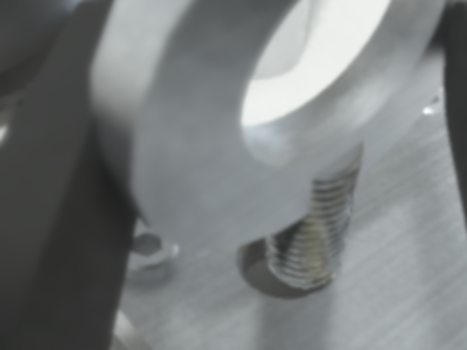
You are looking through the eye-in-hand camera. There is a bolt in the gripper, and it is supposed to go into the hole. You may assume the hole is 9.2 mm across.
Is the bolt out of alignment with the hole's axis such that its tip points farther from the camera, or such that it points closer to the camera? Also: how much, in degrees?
13.7° farther
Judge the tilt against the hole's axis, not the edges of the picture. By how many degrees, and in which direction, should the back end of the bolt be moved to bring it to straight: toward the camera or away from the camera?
13.7°, away from the camera
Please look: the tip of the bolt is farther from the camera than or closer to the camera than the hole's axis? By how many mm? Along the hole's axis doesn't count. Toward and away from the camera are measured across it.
1.2 mm closer
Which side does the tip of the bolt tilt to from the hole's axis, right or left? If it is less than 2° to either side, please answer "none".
none
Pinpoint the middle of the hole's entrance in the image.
(286, 259)
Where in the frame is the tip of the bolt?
(303, 253)
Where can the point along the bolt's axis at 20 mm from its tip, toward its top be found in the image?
(319, 125)
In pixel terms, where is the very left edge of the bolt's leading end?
(265, 248)
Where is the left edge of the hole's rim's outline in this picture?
(242, 253)
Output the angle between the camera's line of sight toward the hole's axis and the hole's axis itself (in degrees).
43.3
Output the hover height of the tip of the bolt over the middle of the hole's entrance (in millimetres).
2.5
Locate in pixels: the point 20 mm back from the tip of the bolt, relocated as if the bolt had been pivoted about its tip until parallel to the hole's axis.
(325, 87)
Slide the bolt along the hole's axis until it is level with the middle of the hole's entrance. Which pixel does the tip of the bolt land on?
(301, 270)
